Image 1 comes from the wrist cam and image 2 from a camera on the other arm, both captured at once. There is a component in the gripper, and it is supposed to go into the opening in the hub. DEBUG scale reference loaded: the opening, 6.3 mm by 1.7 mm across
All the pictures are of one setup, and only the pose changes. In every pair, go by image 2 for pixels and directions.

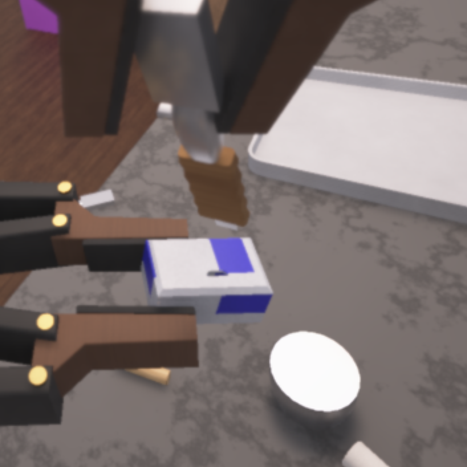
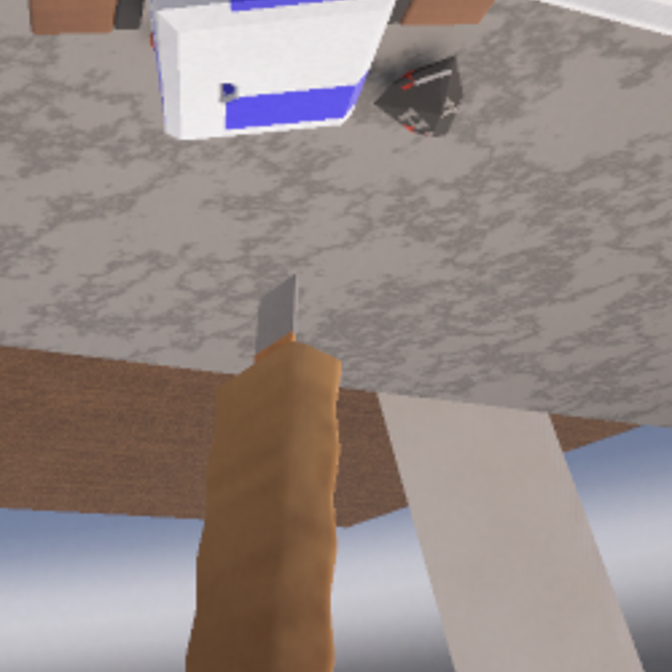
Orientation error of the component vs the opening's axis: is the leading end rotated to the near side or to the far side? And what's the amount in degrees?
Far side, 24 degrees

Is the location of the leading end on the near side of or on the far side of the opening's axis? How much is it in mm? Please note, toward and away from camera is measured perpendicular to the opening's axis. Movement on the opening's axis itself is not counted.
0.0 mm

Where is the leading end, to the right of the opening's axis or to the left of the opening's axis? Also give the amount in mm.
Right, 1.9 mm

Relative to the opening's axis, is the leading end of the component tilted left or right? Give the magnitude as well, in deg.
Right, 12 degrees
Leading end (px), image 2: [282, 288]
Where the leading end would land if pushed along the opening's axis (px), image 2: [248, 91]

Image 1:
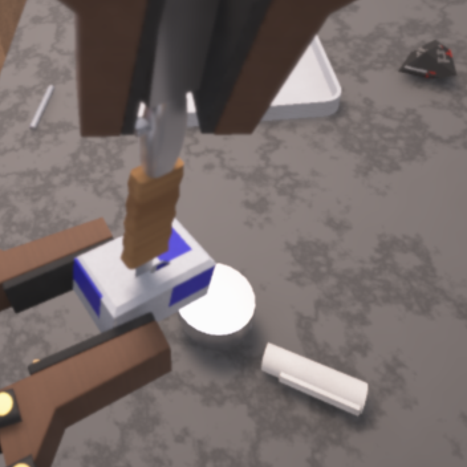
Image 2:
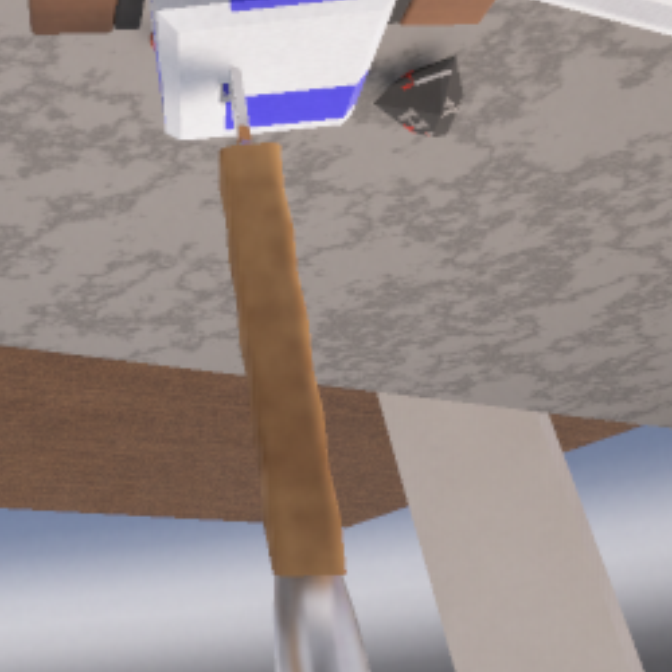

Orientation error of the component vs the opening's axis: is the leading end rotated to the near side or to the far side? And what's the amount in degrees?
Far side, 2 degrees

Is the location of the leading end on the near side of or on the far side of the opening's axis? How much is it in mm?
Near side, 5.3 mm

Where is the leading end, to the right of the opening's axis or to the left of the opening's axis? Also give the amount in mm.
Right, 0.9 mm

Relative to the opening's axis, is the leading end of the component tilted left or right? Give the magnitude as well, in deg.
Right, 1 degree
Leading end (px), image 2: [234, 76]
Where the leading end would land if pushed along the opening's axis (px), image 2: [234, 74]
